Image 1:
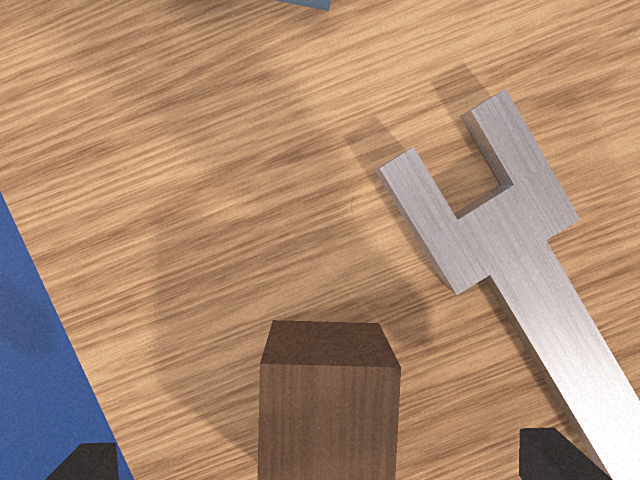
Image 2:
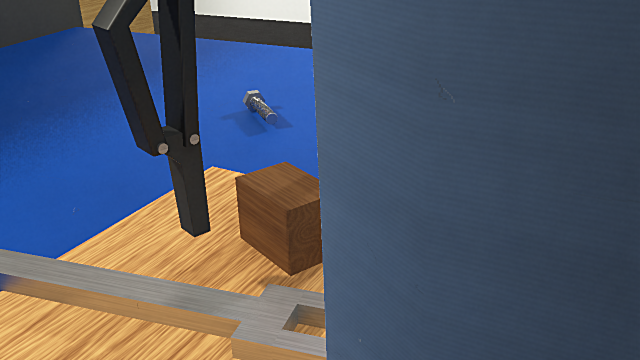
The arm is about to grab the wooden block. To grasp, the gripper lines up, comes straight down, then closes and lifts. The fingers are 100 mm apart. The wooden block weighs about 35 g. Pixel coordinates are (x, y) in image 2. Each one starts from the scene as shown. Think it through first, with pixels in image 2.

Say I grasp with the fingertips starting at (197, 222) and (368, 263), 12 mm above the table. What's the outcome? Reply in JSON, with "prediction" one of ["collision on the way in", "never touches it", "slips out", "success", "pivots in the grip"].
Way in: clear.
The fingers overlap it by 25 mm from their tips.
They meet a corner or a slope.
That's too steep for friction to hold.
Answer: {"prediction": "slips out"}

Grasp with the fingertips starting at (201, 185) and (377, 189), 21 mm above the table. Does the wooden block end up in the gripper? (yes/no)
Way in: clear.
The fingers overlap it by 16 mm from their tips.
They meet a corner or a slope.
That's too steep for friction to hold.
Answer: no

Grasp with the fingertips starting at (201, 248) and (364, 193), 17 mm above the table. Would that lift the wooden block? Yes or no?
Way in: clear.
The fingers overlap it by 20 mm from their tips.
Width at the pads: 32 mm
Once gripped, the pads press on it head-on.
Weight: about 35 g
Center of mass: (288, 215), 1 mm horizontally from the middle of where it's gripped
The pads can hold that.
Answer: Yes
